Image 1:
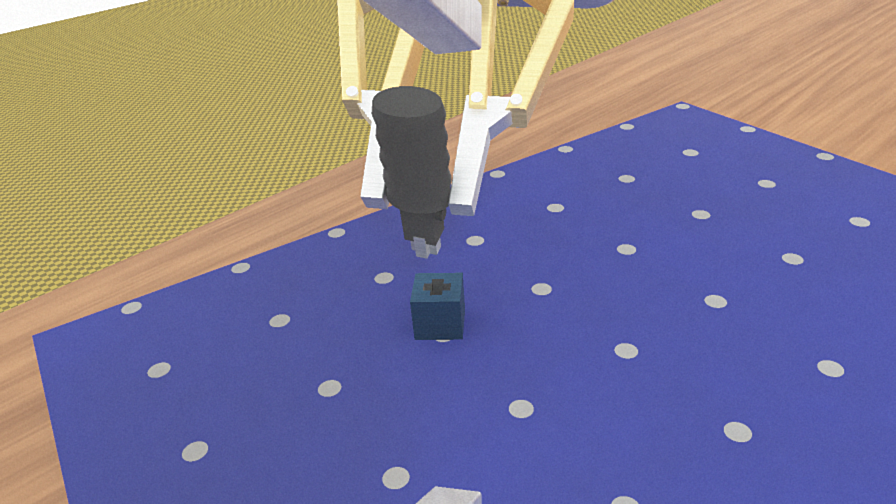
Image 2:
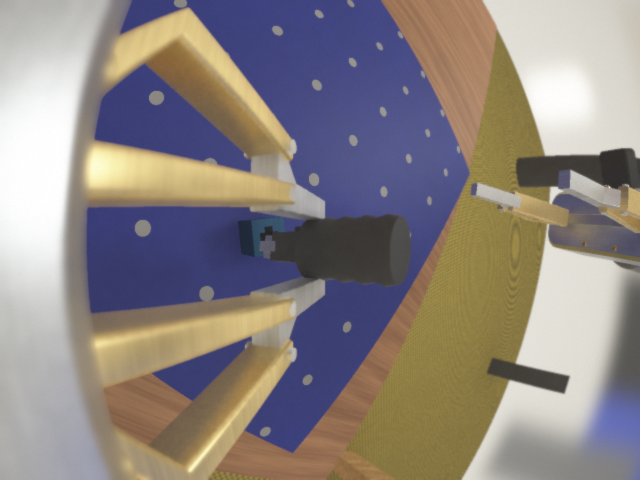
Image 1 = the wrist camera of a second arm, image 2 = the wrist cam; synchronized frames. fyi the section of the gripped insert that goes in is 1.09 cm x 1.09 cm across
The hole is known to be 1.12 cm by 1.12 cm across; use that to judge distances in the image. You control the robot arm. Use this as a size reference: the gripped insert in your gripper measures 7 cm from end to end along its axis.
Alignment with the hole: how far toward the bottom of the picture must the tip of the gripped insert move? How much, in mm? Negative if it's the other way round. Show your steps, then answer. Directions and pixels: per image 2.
Leading end at (267, 247), hole at (269, 236)
Gap along the axis ≈ 13.2 mm
Pushed straight in, it lands at (256, 245)
Its miss has a component of 10.5 px toward the bottom of the picture
Scale that way ≈ 1.85 px/mm
Offset = 10.5 / 1.85 = 5.7 mm
Final answer: -5.7
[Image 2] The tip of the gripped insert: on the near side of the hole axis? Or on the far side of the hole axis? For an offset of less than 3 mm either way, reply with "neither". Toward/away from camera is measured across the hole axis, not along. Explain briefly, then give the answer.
Image 2: leading end at (267, 247), hole at (269, 236)
Image 1: leading end at (426, 248), hole at (437, 286)
Let g be the gap along the axis, d the offset away from image 2's camera, and s the offset downward in image 2
s ≈ 5.7 mm
In image 2 it looks -0.5 mm out along the axis: 0.46 g + 0.89 d - 0.03 s = -0.5
In image 1 it looks 15.8 mm out along the axis: 0.81 g - 0.55 d + 0.2 s = 15.8
Solving: g = 13.2 mm, d = -7.2 mm
Final answer: near side
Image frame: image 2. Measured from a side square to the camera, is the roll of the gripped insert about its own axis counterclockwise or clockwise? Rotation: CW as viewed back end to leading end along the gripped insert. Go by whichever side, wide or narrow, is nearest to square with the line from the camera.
clockwise
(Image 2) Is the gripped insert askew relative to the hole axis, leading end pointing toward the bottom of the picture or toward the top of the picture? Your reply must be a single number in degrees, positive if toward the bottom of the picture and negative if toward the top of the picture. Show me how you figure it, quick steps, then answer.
Leading end at (267, 247)
50 mm back along its center line: (352, 249)
If it were straight, that would be at (332, 255)
The difference has a component of 8.0 px toward the top of the picture
At about 2.7 px/mm, that's 8.0 / 2.7 = 3.0 mm
Its back end leans asin(3.0 / 50) = 3° that way, so its leading end points toward the bottom of the picture
Final answer: 3
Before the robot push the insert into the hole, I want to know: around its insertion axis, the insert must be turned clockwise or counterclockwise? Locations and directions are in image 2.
Counterclockwise
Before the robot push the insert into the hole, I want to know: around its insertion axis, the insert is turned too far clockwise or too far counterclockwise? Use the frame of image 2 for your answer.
Too far clockwise
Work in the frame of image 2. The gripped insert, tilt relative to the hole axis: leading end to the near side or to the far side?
near side
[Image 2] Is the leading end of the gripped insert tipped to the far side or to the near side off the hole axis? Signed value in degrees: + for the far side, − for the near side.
-13
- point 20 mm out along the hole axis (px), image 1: (433, 245)
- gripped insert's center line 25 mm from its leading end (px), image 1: (420, 202)
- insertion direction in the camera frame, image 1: [0.07, 0.84, 0.54]
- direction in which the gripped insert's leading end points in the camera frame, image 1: [0.07, 0.69, 0.72]
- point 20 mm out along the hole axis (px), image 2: (288, 237)
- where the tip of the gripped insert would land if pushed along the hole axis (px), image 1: (429, 275)
